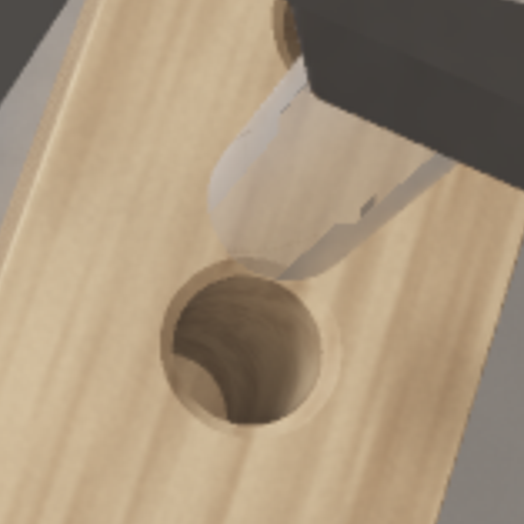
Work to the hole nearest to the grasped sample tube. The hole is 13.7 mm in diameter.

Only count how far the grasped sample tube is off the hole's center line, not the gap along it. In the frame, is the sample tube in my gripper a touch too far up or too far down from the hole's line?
up

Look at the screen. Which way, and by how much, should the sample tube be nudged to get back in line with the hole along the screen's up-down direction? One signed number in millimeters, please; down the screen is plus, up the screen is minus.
+10 mm

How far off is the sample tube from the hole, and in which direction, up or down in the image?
10 mm up
